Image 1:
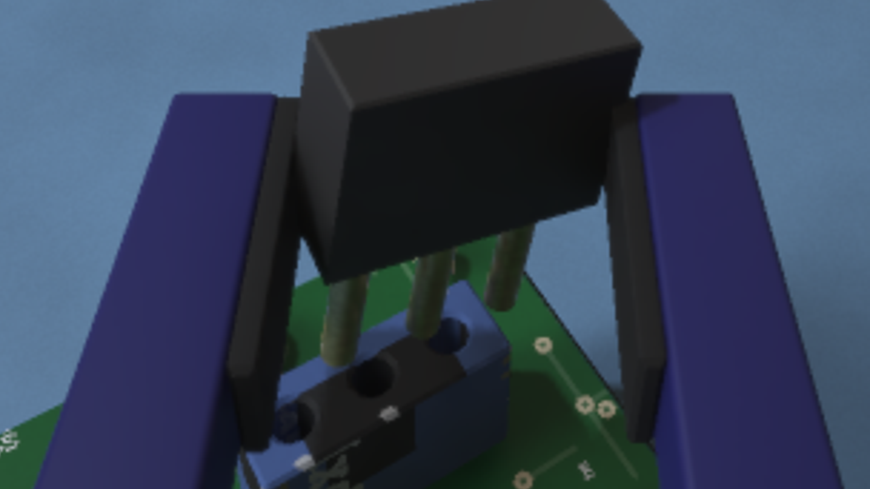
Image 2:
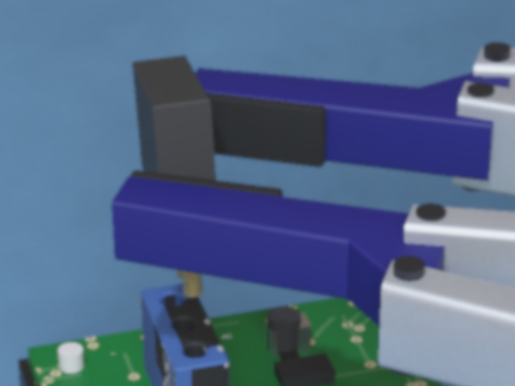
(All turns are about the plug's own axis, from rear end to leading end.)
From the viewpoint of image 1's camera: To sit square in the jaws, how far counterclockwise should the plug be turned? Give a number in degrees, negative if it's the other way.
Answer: -27
